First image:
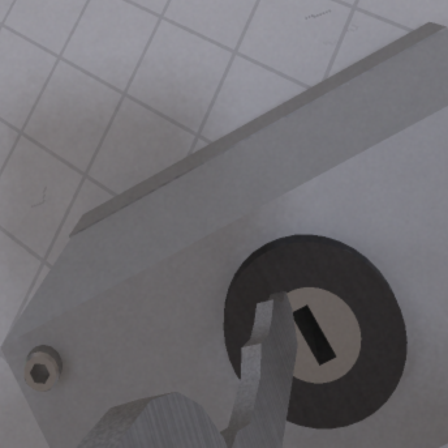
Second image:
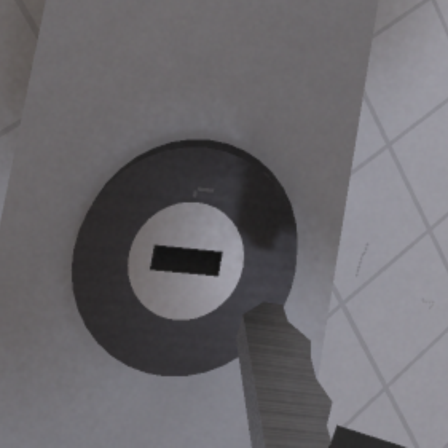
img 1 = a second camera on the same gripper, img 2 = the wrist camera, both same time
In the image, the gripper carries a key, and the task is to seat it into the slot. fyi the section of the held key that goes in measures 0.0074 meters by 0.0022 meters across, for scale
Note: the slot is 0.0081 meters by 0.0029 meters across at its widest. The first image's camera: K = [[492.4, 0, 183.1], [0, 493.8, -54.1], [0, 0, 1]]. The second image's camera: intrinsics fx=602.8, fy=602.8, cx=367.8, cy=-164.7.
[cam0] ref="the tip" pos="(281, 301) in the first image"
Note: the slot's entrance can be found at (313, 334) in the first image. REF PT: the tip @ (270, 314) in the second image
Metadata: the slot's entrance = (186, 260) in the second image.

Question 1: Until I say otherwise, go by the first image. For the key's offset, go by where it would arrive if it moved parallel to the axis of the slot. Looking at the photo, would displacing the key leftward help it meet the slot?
No
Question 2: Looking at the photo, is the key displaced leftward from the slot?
Yes
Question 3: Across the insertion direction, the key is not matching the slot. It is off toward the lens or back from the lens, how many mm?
Toward the lens, 9.7 mm.
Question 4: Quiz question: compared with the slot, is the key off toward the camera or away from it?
Toward it
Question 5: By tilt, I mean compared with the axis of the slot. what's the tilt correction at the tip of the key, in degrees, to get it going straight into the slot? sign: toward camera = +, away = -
+6.0°
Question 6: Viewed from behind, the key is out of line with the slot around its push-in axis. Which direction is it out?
Clockwise
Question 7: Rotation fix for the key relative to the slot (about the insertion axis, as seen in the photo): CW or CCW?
CCW
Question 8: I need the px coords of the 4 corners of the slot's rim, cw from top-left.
(290, 313), (307, 304), (336, 356), (319, 365)
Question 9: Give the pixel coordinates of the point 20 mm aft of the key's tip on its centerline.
(253, 419)
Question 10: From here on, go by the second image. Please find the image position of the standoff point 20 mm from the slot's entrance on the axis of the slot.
(143, 407)
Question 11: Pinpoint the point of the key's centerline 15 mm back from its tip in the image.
(294, 416)
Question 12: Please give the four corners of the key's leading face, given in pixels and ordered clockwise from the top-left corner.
(263, 301), (282, 304), (276, 327), (256, 324)
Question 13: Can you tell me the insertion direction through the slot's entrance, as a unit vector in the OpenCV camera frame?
[-0.11, 0.06, 0.99]
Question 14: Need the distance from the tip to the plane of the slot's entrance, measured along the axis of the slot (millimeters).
7.4 mm
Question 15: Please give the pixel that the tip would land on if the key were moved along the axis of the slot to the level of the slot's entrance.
(272, 270)
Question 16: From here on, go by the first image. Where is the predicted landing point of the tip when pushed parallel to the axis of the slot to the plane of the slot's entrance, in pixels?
(277, 268)
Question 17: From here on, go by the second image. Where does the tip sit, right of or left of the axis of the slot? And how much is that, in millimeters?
right, 10.4 mm
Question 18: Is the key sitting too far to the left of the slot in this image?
No
